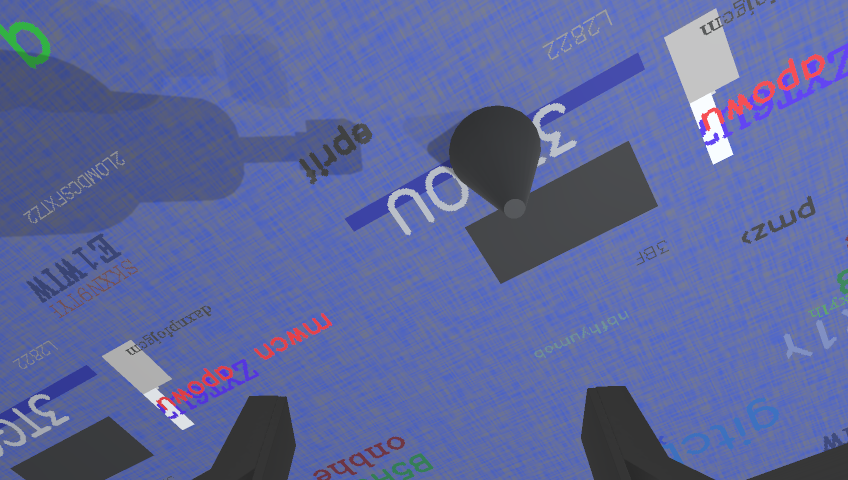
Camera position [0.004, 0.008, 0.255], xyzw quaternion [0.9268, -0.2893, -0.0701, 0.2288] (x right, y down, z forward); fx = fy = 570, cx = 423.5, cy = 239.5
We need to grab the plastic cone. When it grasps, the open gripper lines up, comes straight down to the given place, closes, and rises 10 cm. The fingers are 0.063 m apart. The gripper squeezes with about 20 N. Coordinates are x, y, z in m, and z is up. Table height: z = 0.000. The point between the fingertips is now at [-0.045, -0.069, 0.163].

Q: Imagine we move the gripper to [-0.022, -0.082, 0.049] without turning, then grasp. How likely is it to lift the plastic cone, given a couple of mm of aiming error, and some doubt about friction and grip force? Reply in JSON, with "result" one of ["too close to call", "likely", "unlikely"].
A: {"result": "likely"}

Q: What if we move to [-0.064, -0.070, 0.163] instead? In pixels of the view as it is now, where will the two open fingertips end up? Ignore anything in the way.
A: [232, 458] and [511, 451]

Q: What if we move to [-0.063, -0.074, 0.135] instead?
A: [276, 382] and [507, 376]

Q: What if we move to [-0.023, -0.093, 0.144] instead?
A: [437, 385] and [688, 378]
